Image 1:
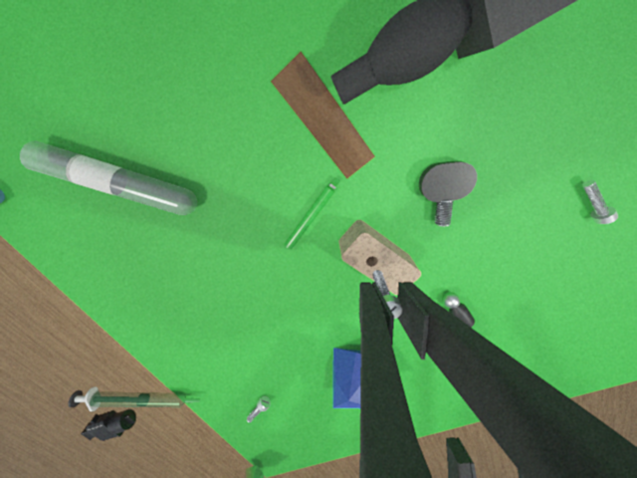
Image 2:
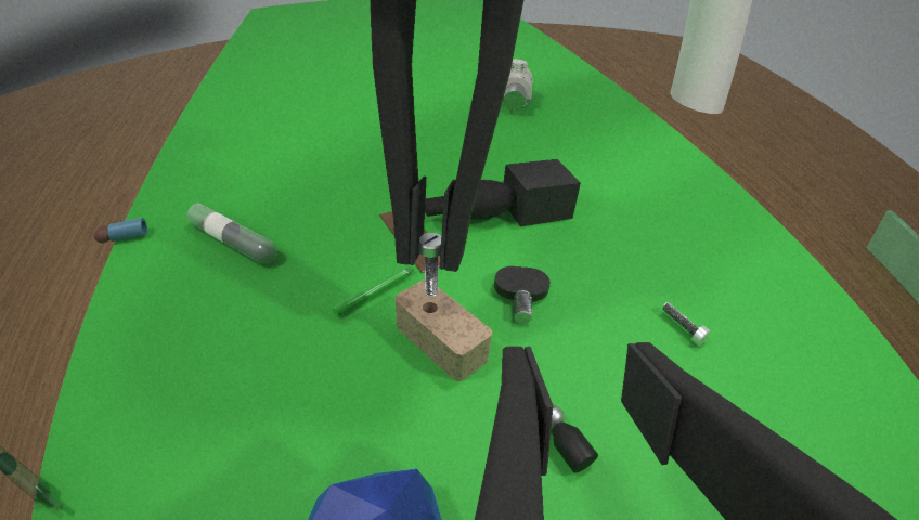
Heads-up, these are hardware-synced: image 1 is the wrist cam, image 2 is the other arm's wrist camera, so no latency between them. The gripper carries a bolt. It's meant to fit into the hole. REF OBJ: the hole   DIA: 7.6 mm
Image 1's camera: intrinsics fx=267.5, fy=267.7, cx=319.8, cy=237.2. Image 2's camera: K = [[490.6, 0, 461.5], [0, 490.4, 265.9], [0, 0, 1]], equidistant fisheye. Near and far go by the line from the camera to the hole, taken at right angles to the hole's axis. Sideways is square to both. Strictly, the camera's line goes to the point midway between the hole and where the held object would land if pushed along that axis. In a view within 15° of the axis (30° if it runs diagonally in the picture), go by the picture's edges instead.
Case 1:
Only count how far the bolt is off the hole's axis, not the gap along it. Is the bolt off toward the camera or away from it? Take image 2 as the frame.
toward
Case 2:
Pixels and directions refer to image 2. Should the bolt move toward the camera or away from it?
away
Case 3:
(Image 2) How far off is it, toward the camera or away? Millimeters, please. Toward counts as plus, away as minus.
+1.3 mm
